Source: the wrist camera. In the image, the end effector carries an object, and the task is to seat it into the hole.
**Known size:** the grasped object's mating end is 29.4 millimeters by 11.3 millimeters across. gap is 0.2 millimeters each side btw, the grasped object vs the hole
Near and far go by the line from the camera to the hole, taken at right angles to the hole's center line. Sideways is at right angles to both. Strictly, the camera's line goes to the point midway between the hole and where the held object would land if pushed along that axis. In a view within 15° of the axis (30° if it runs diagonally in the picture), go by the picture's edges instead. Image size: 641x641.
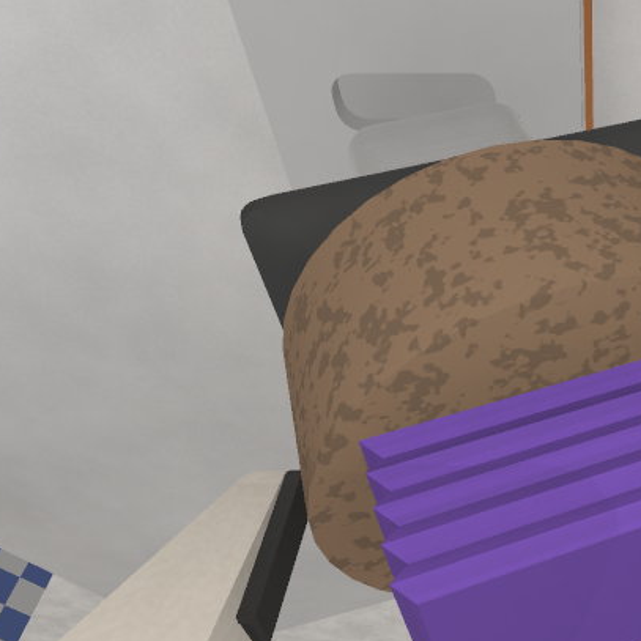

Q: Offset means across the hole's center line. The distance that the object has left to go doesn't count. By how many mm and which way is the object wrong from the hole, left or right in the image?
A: 5.2 mm right

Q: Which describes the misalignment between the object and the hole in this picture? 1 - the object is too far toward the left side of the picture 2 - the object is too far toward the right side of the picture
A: 2

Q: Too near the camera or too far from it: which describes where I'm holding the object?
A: Too near the camera.

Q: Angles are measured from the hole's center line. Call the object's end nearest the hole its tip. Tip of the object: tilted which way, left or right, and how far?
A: 19° to the left
